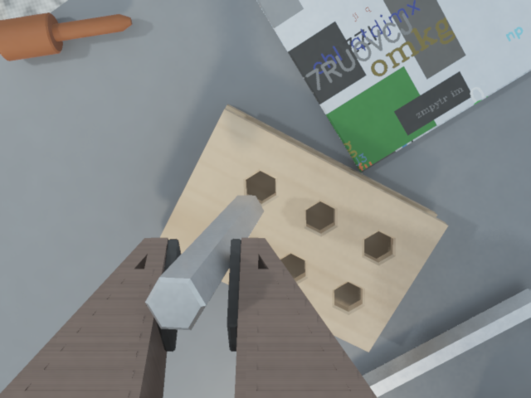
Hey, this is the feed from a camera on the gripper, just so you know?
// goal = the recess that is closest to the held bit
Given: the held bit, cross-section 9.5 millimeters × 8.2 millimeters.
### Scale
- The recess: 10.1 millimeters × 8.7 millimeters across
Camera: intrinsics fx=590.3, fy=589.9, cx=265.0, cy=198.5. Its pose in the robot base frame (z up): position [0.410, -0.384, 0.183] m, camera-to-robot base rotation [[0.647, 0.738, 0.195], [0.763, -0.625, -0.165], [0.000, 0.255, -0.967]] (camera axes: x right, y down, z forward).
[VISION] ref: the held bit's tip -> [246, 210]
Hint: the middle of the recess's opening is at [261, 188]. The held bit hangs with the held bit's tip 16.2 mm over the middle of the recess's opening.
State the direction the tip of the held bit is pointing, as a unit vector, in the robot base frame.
[0.13, 0.05, -0.99]

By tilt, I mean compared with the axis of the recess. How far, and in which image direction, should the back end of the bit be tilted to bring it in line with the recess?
7° to the right

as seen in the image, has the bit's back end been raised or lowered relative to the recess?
it's been raised.

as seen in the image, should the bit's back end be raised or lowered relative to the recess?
it should be lowered.

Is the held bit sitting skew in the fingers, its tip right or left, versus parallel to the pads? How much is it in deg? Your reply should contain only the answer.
Right, 7 degrees

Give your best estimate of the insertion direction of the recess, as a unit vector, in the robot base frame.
[0.00, 0.00, -1.00]

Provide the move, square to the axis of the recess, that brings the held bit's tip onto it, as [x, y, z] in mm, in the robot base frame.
[0.7, 4.1, 0.0]

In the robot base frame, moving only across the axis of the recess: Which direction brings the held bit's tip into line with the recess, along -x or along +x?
+x

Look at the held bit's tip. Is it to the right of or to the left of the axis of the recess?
Left

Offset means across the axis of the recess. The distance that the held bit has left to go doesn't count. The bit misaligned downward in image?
Yes

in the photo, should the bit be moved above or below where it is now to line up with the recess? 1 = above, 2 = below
1

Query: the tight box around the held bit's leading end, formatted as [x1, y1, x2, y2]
[232, 196, 261, 223]

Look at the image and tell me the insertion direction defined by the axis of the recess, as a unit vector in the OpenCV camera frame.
[0.00, -0.26, 0.97]

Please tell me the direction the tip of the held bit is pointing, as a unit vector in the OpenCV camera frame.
[0.12, -0.19, 0.97]

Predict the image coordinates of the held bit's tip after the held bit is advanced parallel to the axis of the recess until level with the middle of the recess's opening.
[248, 194]

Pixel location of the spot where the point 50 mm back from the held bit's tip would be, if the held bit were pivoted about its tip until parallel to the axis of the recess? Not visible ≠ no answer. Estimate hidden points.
[238, 284]

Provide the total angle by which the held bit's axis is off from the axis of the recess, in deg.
8 degrees
